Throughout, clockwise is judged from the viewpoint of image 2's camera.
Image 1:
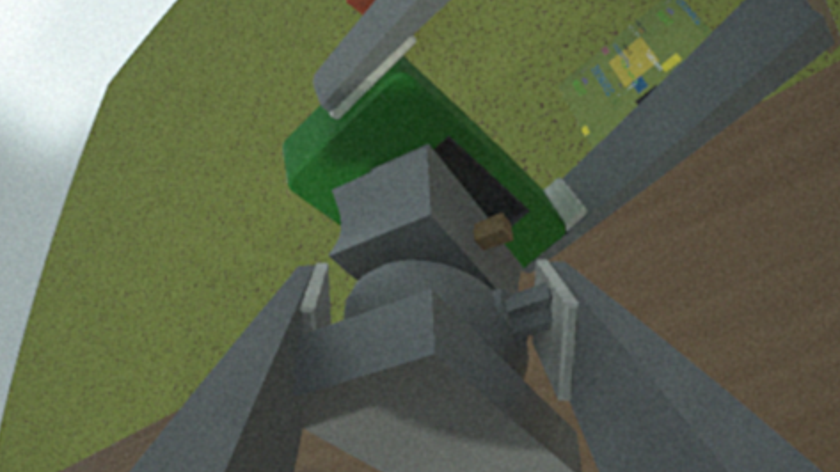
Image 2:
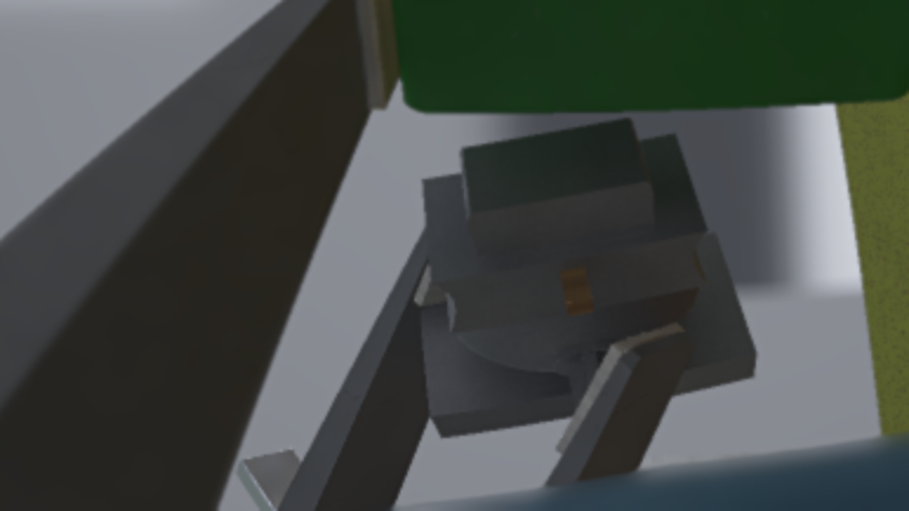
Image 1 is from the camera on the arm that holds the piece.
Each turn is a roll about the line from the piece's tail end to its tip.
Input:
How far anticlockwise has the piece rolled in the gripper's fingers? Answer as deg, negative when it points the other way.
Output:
-31
